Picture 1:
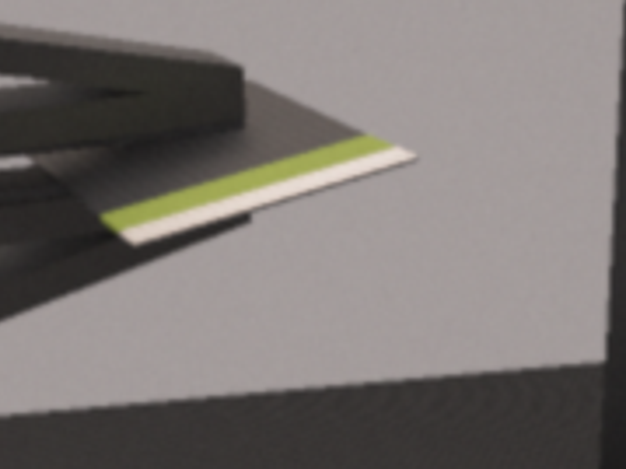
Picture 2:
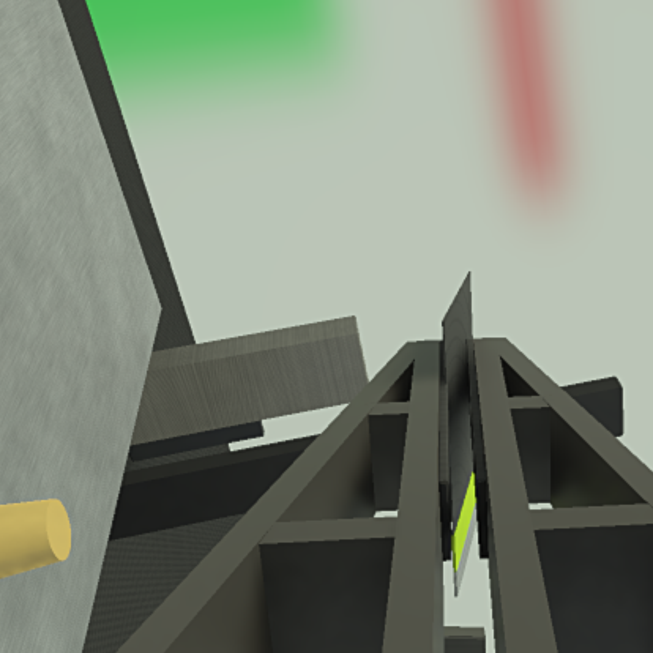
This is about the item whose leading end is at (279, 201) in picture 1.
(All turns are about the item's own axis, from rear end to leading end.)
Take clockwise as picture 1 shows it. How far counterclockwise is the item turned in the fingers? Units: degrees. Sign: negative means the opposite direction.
10
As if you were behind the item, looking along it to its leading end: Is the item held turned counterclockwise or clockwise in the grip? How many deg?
10° clockwise
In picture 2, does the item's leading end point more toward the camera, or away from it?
Away
